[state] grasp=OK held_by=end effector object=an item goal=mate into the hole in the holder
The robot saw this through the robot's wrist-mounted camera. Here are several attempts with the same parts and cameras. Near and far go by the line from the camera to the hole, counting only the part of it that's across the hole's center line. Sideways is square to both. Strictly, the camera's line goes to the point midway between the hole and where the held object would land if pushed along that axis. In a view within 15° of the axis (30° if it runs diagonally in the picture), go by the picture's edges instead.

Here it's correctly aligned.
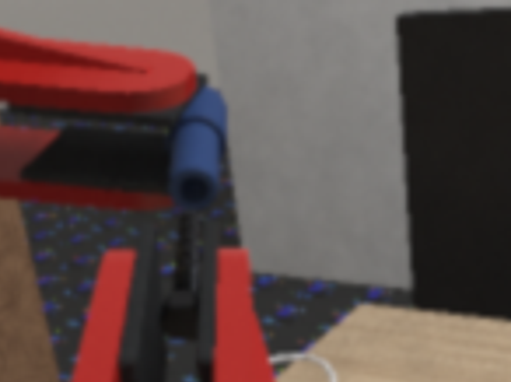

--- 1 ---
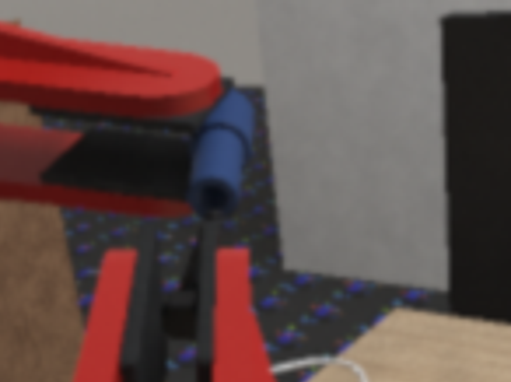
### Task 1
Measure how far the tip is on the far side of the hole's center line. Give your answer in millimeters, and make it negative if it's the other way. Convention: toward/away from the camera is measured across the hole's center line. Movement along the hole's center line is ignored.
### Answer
0.9
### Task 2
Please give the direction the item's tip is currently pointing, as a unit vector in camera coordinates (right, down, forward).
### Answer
[0.11, -0.58, 0.80]
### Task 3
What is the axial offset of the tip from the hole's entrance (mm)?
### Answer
5.6 mm

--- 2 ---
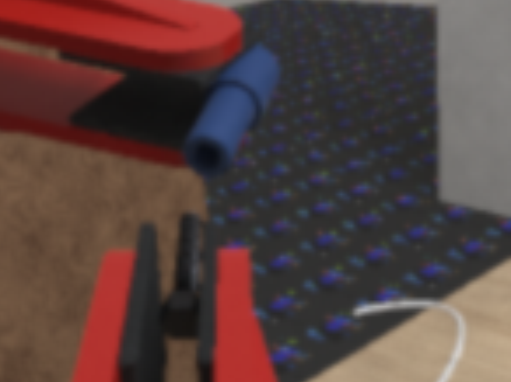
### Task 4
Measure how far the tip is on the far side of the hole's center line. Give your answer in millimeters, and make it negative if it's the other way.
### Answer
2.6
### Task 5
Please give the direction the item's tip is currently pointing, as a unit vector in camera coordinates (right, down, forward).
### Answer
[-0.04, -0.58, 0.81]
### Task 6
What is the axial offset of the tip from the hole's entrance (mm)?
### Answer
15.2 mm

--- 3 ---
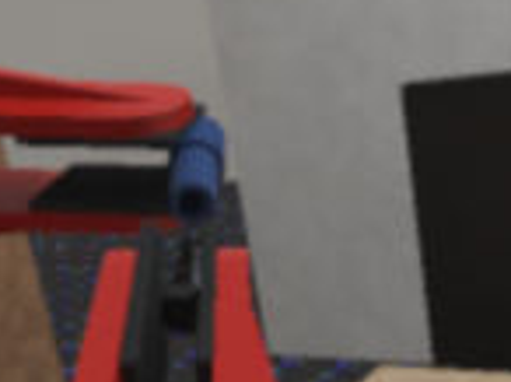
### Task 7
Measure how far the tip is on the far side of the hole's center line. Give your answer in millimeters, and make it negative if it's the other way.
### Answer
1.1
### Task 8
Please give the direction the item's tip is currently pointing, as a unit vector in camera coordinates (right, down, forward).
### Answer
[-0.04, -0.41, 0.91]
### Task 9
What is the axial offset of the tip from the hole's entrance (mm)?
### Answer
15.2 mm
